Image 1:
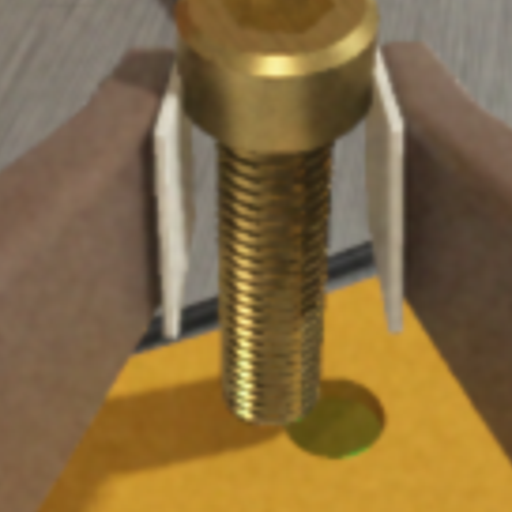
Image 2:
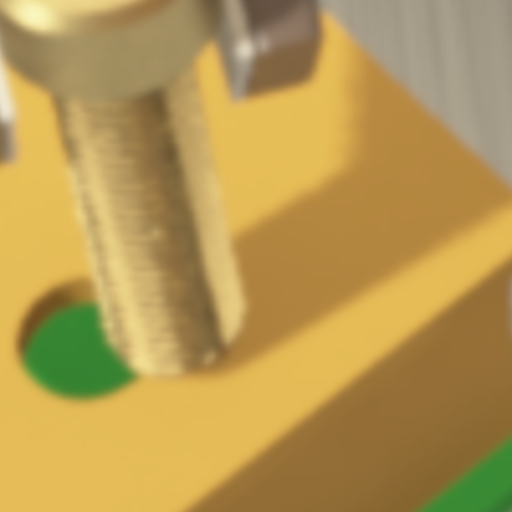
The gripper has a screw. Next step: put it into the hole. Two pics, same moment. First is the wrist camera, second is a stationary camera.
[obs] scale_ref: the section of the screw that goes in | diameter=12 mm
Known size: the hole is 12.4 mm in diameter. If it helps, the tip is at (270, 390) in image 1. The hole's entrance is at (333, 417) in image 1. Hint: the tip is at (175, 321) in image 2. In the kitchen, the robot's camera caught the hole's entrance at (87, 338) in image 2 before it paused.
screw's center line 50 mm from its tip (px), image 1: (275, 73)
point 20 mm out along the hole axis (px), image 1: (341, 313)
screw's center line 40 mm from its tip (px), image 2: (118, 59)
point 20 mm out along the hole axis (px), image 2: (56, 214)
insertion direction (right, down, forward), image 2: [0.11, 0.58, 0.80]
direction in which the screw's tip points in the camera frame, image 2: [0.11, 0.58, 0.80]
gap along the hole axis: 2.5 mm
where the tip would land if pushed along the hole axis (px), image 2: (178, 336)
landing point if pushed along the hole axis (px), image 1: (270, 402)
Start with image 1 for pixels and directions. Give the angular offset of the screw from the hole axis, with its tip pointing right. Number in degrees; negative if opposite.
0
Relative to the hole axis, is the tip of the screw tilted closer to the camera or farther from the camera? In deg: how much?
0°
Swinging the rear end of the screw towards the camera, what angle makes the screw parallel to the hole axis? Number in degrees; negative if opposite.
0
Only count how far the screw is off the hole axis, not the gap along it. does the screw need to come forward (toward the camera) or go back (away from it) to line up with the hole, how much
forward, 1.9 mm
